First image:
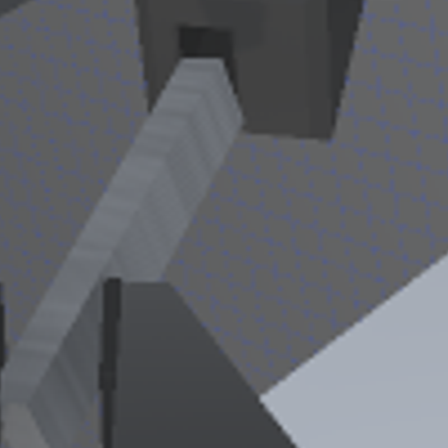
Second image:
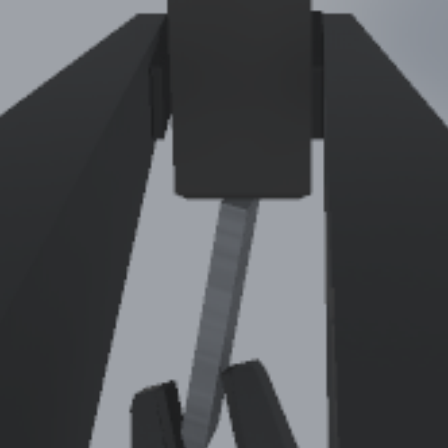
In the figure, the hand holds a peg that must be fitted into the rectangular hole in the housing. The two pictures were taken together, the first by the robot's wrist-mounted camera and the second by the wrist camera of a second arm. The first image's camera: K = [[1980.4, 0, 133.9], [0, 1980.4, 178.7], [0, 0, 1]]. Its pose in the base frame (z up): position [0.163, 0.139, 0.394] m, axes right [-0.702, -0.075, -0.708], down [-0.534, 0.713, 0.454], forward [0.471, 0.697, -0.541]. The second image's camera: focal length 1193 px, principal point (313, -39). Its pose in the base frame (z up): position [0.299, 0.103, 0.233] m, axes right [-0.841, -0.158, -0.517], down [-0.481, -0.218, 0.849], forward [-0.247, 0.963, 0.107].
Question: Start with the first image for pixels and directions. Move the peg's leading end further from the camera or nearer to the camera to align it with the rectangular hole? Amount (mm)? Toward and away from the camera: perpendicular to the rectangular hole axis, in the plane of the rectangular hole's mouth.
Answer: Further, 0.6 mm
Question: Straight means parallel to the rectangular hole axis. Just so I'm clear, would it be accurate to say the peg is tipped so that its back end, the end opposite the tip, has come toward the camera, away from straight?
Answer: No
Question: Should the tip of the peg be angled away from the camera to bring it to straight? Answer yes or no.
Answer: yes
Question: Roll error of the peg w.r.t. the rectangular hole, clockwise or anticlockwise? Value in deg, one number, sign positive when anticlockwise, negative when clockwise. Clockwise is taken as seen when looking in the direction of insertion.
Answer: 13
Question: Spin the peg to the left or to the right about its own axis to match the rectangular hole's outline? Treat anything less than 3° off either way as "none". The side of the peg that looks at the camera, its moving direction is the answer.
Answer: Right
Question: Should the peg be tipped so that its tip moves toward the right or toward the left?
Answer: Its tip should move toward the left.
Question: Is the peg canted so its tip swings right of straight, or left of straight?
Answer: Right
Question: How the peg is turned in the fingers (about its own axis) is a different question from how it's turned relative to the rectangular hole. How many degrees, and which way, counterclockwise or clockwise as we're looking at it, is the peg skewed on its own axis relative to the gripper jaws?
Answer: 17 degrees counterclockwise
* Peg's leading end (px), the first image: (213, 89)
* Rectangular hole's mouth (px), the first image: (206, 65)
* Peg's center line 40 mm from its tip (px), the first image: (30, 418)
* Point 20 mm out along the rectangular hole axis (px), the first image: (159, 218)
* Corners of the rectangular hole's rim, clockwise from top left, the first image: (176, 27), (229, 32), (235, 101), (183, 96)
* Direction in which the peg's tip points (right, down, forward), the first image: [0.40, -0.69, 0.60]
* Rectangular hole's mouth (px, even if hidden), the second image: (231, 171)
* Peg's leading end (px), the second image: (241, 194)
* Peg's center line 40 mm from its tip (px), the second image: (200, 426)
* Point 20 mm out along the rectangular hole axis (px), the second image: (234, 295)
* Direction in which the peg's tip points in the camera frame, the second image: [0.18, -0.94, -0.29]
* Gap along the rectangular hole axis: 3.5 mm
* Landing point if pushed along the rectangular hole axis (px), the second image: (241, 172)
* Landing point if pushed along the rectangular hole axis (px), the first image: (221, 64)
